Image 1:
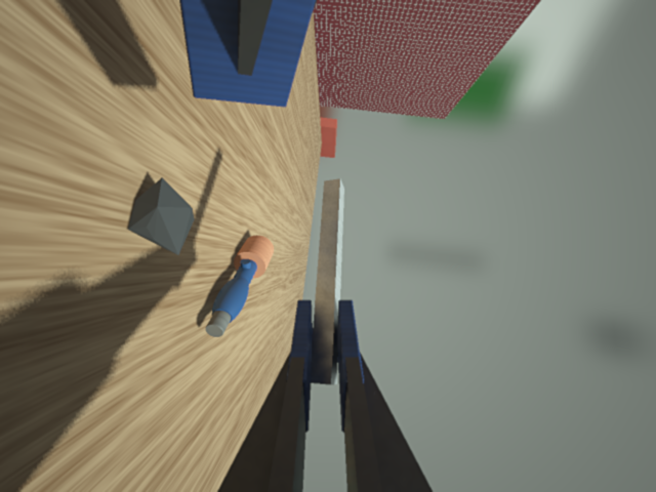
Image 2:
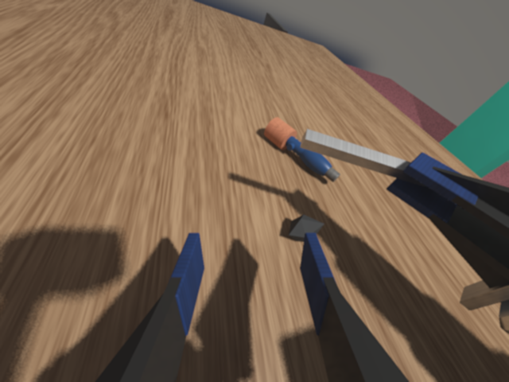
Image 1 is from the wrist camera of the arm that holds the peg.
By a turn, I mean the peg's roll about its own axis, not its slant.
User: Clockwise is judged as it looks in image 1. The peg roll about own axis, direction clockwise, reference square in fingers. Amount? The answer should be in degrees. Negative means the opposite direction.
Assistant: -17
